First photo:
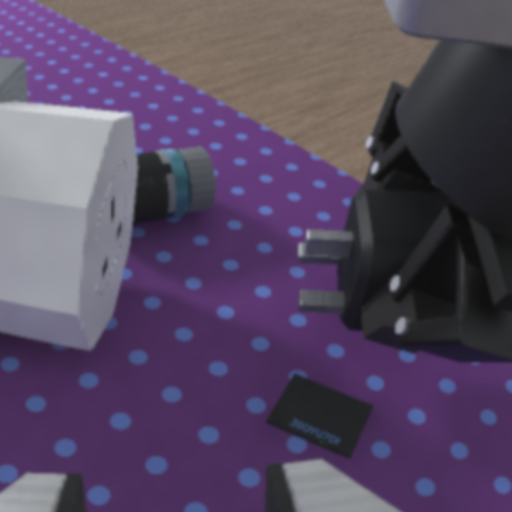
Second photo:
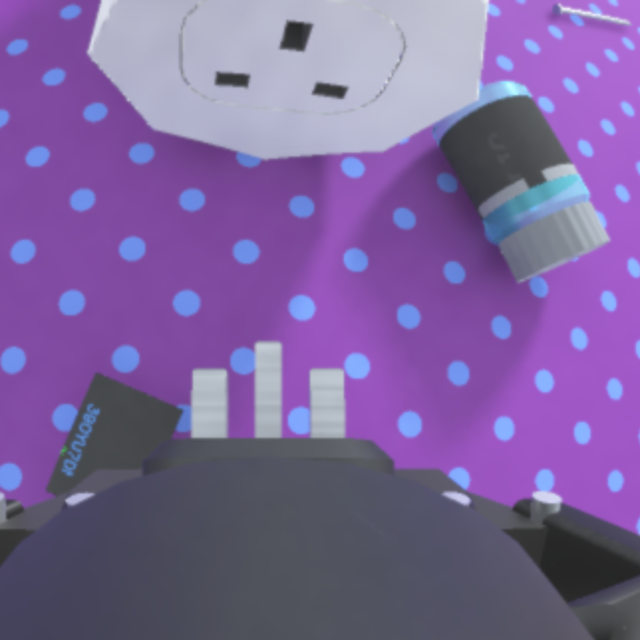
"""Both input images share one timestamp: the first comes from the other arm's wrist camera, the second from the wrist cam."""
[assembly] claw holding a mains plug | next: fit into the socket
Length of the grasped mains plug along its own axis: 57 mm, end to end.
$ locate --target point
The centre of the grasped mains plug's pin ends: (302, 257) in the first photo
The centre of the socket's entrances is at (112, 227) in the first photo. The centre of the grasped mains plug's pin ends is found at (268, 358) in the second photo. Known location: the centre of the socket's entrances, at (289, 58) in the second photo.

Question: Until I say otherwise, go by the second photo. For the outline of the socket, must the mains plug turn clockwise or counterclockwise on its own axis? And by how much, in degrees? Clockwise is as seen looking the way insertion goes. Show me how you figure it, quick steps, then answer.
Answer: Across its tip, its midline runs from (187, 359) to (349, 358)
Matched to the socket, that would run from (186, 356) to (347, 361)
So it's rolled about 8° counterclockwise
So: 8° clockwise

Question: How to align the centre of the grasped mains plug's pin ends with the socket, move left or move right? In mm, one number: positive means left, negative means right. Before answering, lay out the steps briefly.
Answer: Tip at (268, 358), socket at (289, 58)
Gap along the axis ≈ 66.3 mm
Pushed straight in, it lands at (277, 59)
Its miss has a component of 11.6 px left
Scale that way ≈ 4.82 px/mm
Offset = 11.6 / 4.82 = 2.4 mm
So: -2.4

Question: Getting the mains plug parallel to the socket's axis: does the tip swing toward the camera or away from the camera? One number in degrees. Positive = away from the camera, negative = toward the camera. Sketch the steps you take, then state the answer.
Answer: If it were straight, the mains plug would be seen about 79° from end-on
It's seen about 76° from end-on
Its rear end leans 79 - 76 = 3° toward the camera, so its tip points away from the camera
So: -3
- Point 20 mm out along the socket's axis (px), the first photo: (169, 235)
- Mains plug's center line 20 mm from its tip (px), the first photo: (360, 260)
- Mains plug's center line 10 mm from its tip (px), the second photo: (268, 414)
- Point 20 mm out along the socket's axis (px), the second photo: (287, 131)
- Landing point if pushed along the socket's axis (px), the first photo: (111, 233)

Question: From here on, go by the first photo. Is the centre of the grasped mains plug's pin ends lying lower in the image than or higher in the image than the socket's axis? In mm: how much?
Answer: 2.1 mm lower

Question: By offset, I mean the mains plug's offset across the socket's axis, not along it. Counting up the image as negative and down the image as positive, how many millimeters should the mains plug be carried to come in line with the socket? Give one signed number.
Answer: -2.1 mm
